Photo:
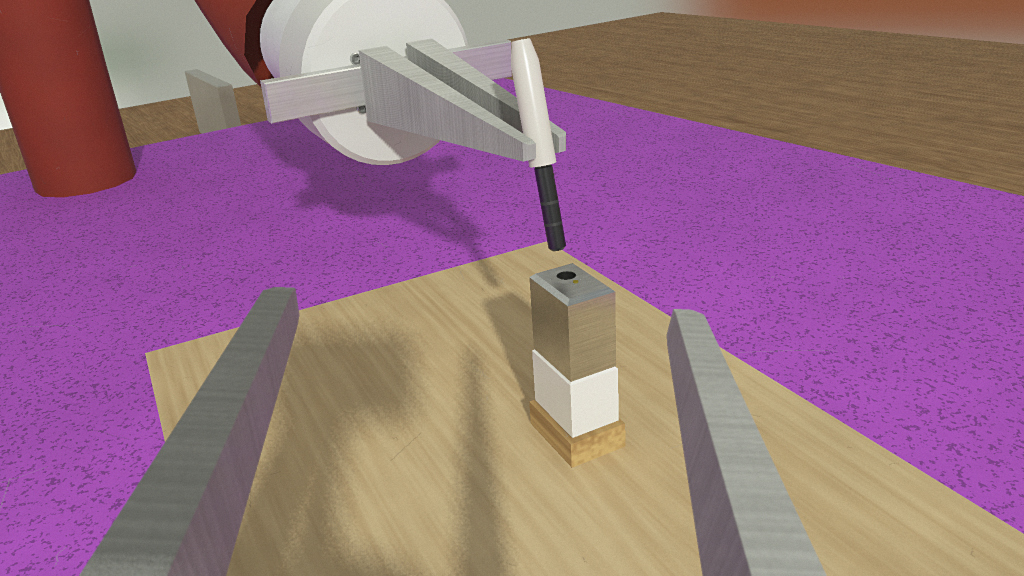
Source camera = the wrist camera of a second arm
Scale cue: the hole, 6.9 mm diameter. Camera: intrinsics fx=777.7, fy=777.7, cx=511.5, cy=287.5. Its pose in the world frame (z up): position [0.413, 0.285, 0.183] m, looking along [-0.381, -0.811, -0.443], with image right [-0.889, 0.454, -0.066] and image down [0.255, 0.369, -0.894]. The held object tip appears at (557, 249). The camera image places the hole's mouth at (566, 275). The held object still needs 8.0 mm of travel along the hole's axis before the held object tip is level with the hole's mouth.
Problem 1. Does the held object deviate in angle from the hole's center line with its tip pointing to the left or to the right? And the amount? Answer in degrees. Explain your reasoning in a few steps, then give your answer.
Tip at (557, 249)
50 mm back along its center line: (532, 104)
If it were straight, that would be at (551, 106)
The difference has a component of 19.6 px to the left
At about 3.07 px/mm, that's 19.6 / 3.07 = 6.4 mm
Its rear end leans asin(6.4 / 50) = 7° that way, so its tip points to the right
Answer: 7° right
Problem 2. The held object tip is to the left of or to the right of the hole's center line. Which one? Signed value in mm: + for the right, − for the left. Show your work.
Tip at (557, 249), hole at (566, 275)
Gap along the axis ≈ 8.0 mm
Pushed straight in, it lands at (558, 270)
Its miss has a component of 7.5 px to the left
Scale that way ≈ 2.86 px/mm
Offset = 7.5 / 2.86 = 2.6 mm
Answer: -2.6
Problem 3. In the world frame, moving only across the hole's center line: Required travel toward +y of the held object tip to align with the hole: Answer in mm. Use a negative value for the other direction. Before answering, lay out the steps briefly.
Move to the right ≈ 2.6 mm, along [-0.87, 0.49, 0.00]
Move away from the viewer ≈ -4.5 mm, along [-0.49, -0.87, 0.00]
y: 2.6 × 0.49 + -4.5 × -0.87 = 5.2 mm
Answer: 5.2
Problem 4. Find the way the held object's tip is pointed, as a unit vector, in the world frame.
[-0.02, 0.23, -0.97]
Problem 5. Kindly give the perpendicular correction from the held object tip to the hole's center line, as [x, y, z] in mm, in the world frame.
[-0.1, 5.2, 0.0]
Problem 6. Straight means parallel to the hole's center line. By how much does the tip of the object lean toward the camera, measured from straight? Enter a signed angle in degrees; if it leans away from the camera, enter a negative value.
11°
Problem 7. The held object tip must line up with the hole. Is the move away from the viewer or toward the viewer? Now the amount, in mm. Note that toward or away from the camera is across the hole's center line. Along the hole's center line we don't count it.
4.5 mm toward
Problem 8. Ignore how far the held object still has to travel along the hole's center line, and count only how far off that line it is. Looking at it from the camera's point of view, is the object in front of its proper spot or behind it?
behind
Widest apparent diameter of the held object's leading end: 13 px
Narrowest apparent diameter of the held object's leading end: 3 px
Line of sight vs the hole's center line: 64°
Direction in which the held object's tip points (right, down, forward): [0.18, 0.95, 0.25]
